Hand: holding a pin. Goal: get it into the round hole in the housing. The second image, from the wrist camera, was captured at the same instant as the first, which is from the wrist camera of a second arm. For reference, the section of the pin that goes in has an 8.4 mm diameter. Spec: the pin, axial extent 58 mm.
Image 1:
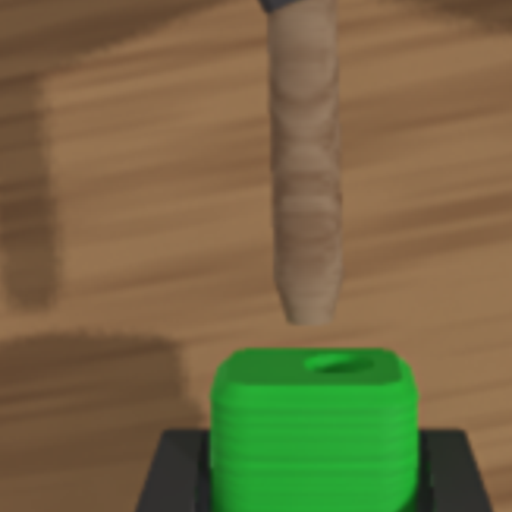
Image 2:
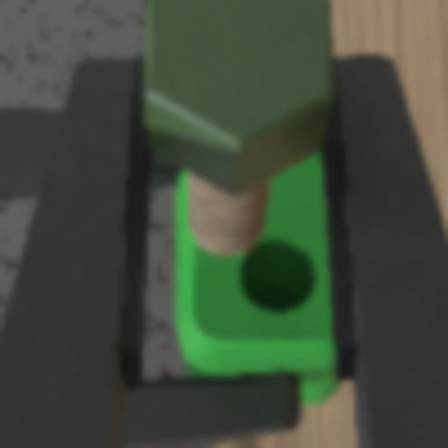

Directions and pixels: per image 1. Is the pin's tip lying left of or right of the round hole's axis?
left
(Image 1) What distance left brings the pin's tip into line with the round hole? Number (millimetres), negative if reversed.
-3.6
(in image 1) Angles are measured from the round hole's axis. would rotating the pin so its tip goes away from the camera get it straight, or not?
yes
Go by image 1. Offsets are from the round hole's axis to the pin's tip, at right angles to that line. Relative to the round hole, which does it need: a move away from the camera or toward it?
away
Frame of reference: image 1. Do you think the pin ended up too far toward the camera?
Yes
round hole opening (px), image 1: (338, 363)
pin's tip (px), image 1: (309, 320)
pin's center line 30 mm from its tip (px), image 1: (303, 70)
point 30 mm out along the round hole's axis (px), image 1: (339, 125)
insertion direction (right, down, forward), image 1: [0.00, 0.99, 0.13]
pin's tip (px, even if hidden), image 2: (226, 230)
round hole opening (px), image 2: (278, 275)
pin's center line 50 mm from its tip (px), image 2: (237, 78)
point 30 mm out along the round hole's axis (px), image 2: (284, 211)
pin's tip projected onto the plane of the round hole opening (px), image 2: (226, 244)
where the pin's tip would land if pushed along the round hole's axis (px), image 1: (309, 376)
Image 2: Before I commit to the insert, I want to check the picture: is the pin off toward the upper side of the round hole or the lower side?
It's off toward the upper side in the picture.
